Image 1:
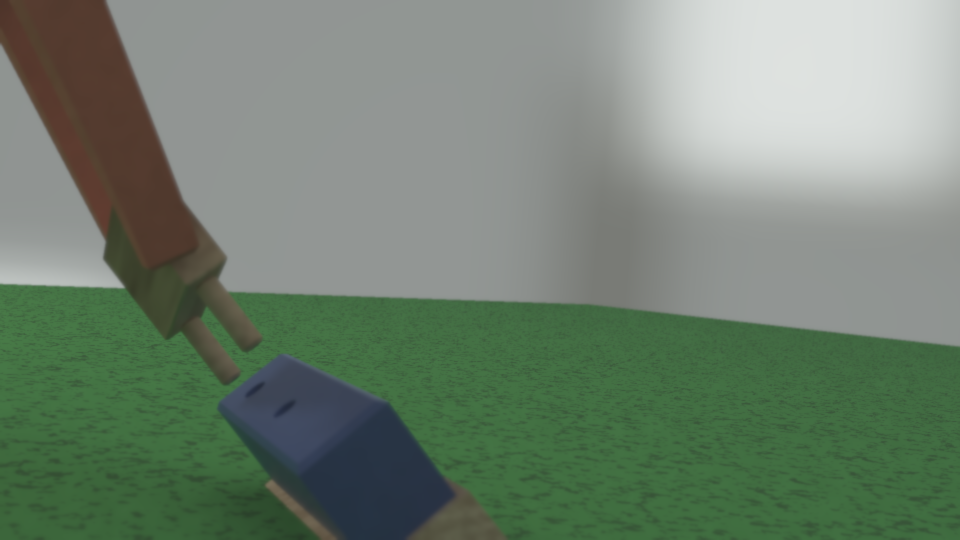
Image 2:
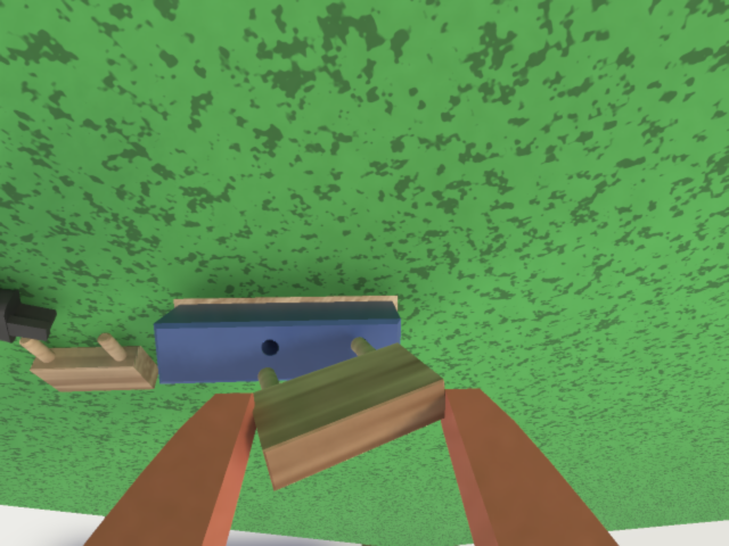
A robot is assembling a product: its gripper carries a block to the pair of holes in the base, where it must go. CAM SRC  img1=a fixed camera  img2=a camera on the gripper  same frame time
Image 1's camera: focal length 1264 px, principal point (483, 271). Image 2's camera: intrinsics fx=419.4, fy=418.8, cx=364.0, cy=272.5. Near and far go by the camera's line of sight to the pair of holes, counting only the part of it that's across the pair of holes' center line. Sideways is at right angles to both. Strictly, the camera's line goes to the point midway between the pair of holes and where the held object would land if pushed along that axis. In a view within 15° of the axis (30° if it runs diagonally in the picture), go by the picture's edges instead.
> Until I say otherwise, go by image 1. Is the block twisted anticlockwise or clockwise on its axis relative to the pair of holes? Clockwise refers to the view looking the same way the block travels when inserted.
anticlockwise
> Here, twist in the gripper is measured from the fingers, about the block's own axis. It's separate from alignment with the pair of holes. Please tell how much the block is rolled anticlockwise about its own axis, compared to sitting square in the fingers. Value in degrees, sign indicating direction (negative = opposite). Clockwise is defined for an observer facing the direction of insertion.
10
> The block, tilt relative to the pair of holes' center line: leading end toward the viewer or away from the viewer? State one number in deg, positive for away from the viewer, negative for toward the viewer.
-19
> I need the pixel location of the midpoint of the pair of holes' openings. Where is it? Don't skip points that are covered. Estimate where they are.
(268, 398)
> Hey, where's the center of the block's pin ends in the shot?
(243, 364)
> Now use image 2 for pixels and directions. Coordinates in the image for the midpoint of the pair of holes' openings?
(315, 346)
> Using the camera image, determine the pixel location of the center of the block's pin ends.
(313, 358)
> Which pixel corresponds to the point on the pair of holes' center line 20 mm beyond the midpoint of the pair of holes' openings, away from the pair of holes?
(311, 375)
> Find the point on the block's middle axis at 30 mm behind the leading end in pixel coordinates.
(350, 412)
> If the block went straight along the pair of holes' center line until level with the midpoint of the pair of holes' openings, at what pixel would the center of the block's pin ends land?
(315, 347)
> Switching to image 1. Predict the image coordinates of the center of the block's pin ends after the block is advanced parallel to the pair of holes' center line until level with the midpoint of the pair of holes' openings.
(269, 398)
